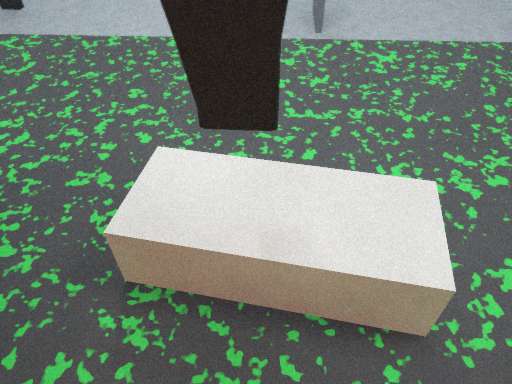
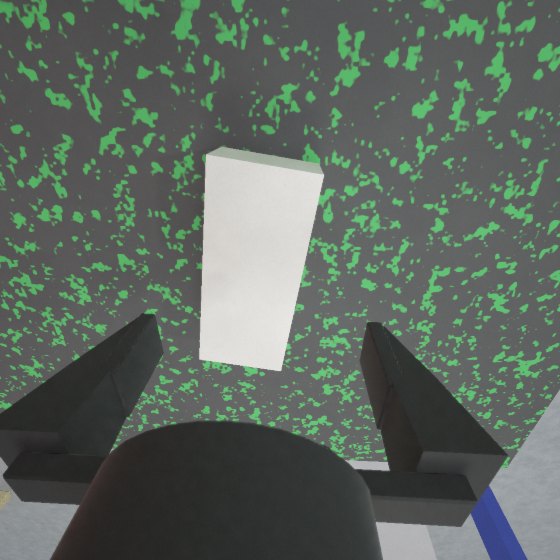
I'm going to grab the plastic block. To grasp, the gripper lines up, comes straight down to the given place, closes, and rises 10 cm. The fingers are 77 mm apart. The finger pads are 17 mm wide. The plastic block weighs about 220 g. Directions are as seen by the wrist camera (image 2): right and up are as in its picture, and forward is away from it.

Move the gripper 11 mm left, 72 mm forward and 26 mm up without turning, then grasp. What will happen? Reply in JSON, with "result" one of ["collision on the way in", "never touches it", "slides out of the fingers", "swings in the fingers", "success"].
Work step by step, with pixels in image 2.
Open fingertips: [187, 271] and [312, 275]
Their height above the table: 20 mm
Way in: clear.
The fingers overlap it by 15 mm from their tips.
Width at the pads: 57 mm
Once gripped, the pads press on it about 5° from head-on.
Weight: about 220 g
Center of mass: [254, 269], 2 mm horizontally from the middle of where it's gripped
The pads can hold that.
Answer: {"result": "success"}

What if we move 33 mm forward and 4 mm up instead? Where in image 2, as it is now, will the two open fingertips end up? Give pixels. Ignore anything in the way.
[186, 314] and [344, 320]

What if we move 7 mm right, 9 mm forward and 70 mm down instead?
[184, 499] and [372, 509]

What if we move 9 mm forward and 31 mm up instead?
[168, 254] and [356, 260]

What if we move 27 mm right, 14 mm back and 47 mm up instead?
[223, 201] and [457, 207]
